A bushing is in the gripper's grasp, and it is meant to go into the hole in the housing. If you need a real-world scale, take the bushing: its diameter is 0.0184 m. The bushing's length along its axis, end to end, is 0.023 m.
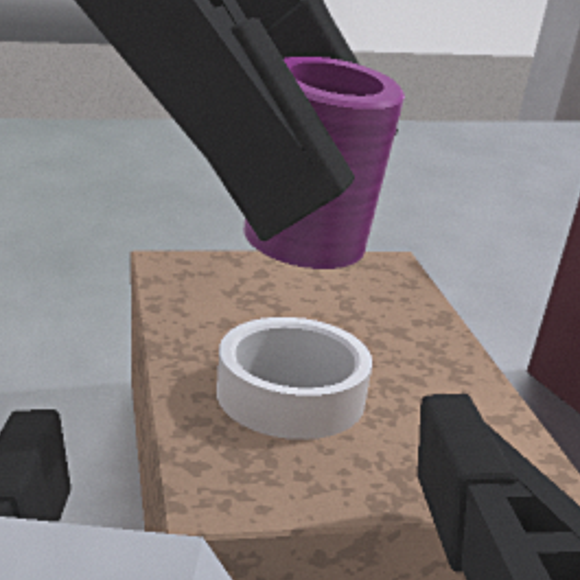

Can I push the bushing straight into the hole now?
No. Tilt the bushing's top 4° left and 4° away from the camera, pivoting on its leading end. Move the bushing 1 mm right and 4 mm away from the camera. Then guide it straight in.

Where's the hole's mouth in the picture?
(295, 353)

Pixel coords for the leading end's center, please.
(304, 238)

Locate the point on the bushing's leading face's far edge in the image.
(308, 212)

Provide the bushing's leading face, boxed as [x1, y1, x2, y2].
[243, 209, 364, 269]

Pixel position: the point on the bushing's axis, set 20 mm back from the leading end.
(331, 103)

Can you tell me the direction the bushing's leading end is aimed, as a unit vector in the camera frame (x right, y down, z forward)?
[-0.15, 0.77, 0.62]

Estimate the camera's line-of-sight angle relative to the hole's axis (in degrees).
60°

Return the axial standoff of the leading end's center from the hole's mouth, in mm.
22 mm

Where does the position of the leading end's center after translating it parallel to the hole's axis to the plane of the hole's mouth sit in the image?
(289, 364)
